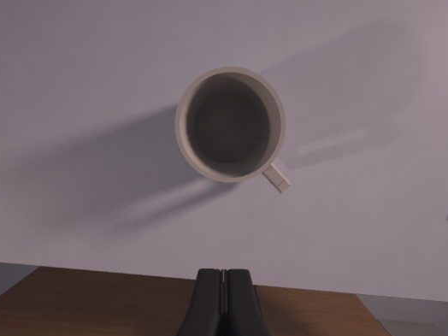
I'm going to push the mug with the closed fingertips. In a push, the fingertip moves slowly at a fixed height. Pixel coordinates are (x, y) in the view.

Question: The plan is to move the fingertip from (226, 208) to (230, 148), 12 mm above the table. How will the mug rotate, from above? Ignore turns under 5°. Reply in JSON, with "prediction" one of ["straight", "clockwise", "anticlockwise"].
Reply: {"prediction": "straight"}
